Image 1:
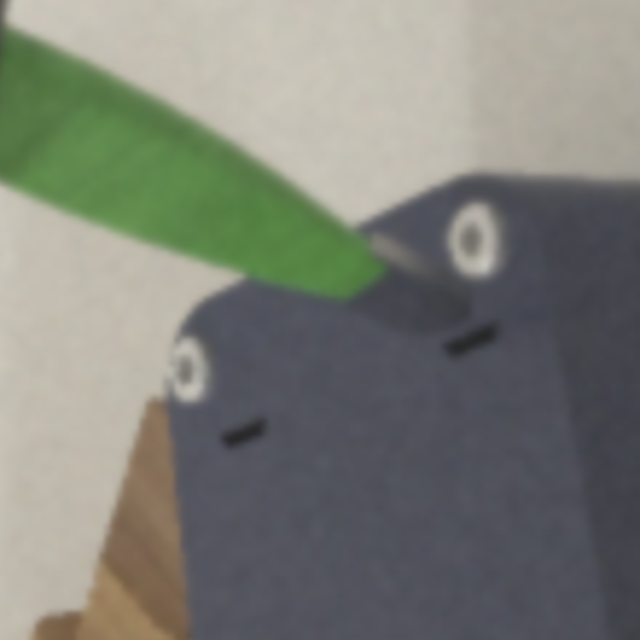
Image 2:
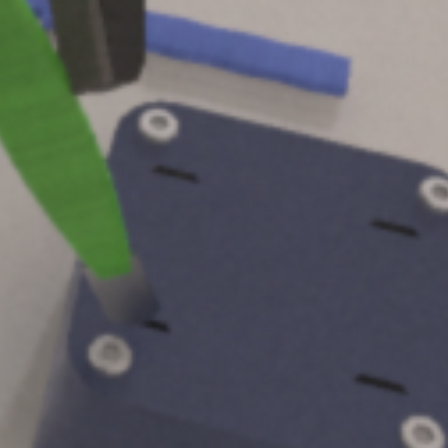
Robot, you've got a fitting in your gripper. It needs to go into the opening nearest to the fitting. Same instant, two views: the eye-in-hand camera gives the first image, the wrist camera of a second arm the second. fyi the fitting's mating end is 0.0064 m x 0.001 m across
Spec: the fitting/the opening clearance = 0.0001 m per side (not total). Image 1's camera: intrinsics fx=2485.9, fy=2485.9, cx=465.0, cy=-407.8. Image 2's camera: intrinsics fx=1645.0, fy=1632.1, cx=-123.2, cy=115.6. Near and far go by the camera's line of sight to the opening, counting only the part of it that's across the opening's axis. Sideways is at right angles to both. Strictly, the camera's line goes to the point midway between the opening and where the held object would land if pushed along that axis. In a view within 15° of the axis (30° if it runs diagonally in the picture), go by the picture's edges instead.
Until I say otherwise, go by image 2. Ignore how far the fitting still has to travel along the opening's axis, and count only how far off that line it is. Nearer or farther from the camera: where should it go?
farther

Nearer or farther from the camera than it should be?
nearer

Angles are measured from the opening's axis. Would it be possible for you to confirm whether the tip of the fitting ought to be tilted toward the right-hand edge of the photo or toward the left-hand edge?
It ought to be tilted toward the left-hand edge.

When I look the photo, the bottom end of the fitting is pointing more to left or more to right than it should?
right

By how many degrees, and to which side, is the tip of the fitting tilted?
21° to the right

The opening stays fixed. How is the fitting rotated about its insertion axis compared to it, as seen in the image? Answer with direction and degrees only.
counterclockwise 20 degrees

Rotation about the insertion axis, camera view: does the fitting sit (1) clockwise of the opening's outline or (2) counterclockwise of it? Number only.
2

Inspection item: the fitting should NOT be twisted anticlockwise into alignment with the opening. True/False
True

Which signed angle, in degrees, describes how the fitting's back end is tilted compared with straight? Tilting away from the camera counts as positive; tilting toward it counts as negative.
-11°

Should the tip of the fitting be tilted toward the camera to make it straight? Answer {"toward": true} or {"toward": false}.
{"toward": true}

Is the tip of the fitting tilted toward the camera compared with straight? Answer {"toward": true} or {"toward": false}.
{"toward": false}
